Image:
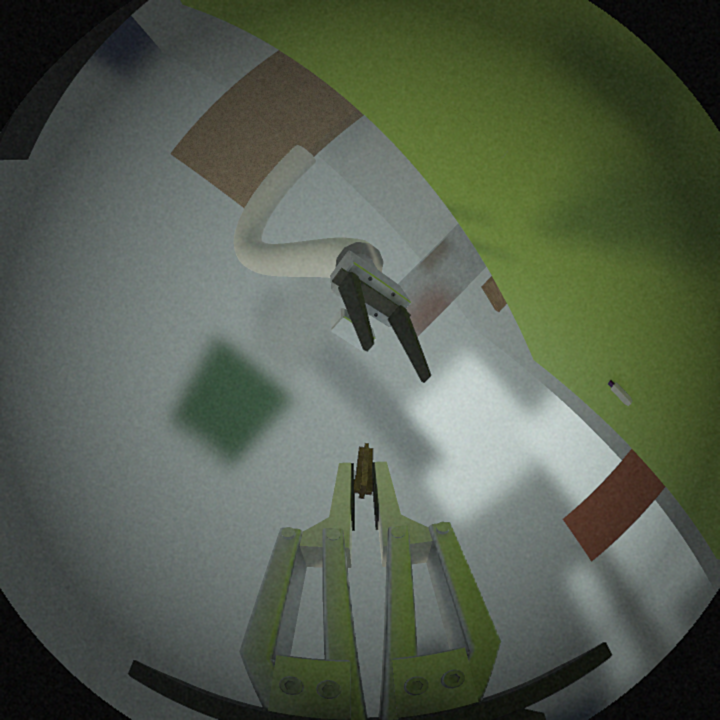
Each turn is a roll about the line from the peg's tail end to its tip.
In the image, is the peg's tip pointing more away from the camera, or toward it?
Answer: away
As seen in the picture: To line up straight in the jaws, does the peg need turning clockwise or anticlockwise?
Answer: anticlockwise
